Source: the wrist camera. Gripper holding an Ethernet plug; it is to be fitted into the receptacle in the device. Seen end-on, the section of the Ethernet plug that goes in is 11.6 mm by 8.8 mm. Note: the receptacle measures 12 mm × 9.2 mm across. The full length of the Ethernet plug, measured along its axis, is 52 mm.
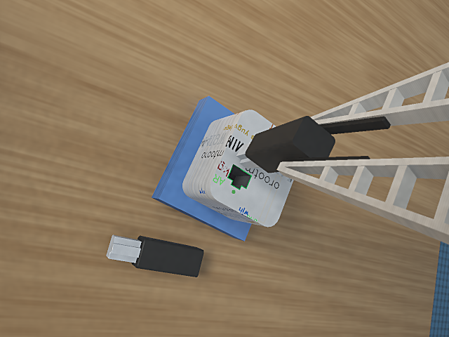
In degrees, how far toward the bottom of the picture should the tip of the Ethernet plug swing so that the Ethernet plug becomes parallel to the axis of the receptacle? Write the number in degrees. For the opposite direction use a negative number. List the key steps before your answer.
Tip at x=247, y=157
50 mm back along its center line: x=310, y=142
If it were straight, that would be at x=322, y=149
The difference has a component of 8.2 px toward the top of the picture
At about 2.69 px/mm, that's 8.2 / 2.69 = 3.0 mm
Its back end leans asin(3.0 / 50) = 3° that way, so its tip points toward the bottom of the picture
Final answer: -3
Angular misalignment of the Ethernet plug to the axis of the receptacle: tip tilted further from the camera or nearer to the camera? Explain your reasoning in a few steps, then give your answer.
If it were straight, the Ethernet plug would be seen about 34° from end-on
It's seen about 28° from end-on
Its back end leans 34 - 28 = 6° nearer to the camera, so its tip points further from the camera
Final answer: further
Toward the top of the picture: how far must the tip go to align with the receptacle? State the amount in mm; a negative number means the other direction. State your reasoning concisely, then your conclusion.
Tip at x=247, y=157, receptacle at x=239, y=176
Gap along the axis ≈ 3.0 mm
Pushed straight in, it lands at x=244, y=157
Its miss has a component of 19.0 px toward the top of the picture
Scale that way ≈ 1.96 px/mm
Offset = 19.0 / 1.96 = 9.7 mm
Final answer: -9.7
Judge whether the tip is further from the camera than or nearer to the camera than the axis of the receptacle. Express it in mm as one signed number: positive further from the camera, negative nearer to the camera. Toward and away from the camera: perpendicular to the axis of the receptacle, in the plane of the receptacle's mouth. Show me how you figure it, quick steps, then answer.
Tip at x=247, y=157, receptacle at x=239, y=176
Gap along the axis ≈ 3.0 mm
Pushed straight in, it lands at x=244, y=157
Its miss has a component of 5.8 px further from the camera
Scale that way ≈ 1.64 px/mm
Offset = 5.8 / 1.64 = 3.5 mm
Final answer: 3.5
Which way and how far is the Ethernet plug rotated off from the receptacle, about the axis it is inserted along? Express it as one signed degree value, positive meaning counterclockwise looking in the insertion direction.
-6°
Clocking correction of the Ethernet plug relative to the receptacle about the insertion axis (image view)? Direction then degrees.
CCW 6 deg
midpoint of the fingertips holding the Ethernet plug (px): x=292, y=147
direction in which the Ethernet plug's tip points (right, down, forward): [-0.40, 0.08, 0.91]
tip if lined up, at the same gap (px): x=243, y=176
